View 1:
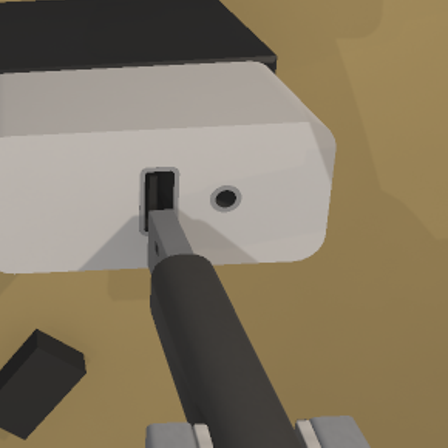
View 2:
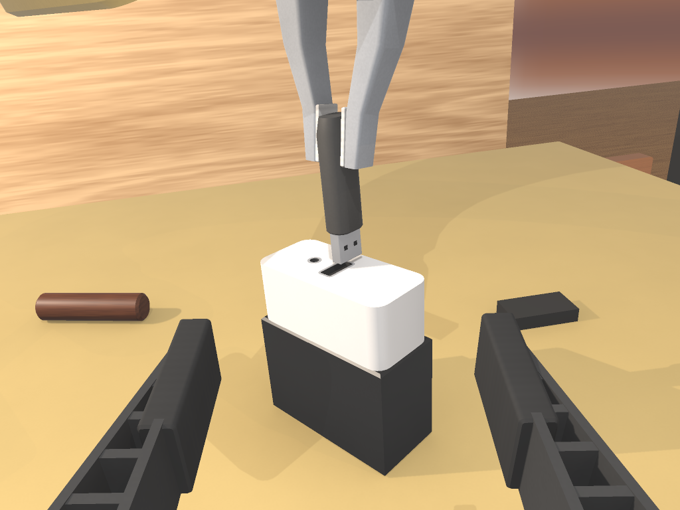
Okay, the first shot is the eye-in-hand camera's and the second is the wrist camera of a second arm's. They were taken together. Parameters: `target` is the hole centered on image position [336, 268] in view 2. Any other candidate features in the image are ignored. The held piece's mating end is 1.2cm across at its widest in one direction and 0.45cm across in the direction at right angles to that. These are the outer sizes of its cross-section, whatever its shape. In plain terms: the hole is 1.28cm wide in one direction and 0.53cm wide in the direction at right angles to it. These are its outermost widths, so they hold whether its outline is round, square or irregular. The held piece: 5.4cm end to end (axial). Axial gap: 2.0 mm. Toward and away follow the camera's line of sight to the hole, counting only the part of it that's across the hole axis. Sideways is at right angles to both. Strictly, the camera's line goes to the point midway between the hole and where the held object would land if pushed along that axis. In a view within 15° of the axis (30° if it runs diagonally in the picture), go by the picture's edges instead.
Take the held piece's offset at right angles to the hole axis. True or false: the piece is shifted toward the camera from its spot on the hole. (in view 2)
False

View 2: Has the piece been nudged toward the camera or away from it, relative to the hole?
Away from it

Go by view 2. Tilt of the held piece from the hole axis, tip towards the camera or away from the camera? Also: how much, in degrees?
towards, 1°

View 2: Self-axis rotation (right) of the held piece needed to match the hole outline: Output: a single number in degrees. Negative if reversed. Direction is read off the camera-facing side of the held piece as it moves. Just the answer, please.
0

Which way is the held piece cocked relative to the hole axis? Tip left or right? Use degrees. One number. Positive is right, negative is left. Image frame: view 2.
1
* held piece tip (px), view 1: x=160, y=237
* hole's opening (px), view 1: x=159, y=201
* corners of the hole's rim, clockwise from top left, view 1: x=144, y=172, x=174, y=170, x=172, y=230, x=143, y=232
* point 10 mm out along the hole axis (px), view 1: x=173, y=240
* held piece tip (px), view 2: x=347, y=258
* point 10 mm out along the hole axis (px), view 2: x=334, y=243
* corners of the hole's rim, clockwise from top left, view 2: x=319, y=272, x=343, y=260, x=353, y=263, x=329, y=276
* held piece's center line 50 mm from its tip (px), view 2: x=335, y=126
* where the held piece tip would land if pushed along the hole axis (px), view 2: x=347, y=262
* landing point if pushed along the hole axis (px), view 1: x=157, y=229
